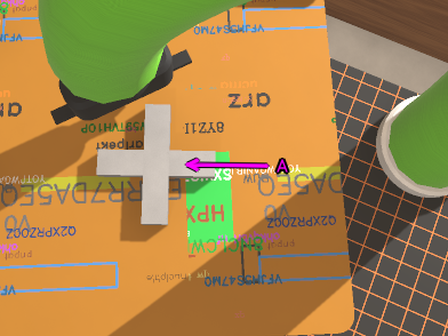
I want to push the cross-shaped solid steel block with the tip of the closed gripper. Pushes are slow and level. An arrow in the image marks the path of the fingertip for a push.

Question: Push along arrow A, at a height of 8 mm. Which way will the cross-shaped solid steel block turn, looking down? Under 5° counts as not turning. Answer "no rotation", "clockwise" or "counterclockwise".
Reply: no rotation
